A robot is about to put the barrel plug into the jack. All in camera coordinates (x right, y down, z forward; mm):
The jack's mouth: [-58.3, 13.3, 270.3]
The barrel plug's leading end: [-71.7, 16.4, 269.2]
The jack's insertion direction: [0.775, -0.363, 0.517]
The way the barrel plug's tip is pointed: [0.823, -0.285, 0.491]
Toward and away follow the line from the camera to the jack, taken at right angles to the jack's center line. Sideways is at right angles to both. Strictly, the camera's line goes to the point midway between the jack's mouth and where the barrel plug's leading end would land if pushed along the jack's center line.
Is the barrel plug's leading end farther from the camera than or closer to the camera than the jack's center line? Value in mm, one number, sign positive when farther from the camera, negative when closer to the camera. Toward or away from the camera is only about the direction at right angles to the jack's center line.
6
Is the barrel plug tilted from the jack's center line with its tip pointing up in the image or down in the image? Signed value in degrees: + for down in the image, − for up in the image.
5
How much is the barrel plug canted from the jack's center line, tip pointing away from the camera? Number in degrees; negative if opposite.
-2
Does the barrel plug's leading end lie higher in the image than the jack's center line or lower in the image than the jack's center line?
higher
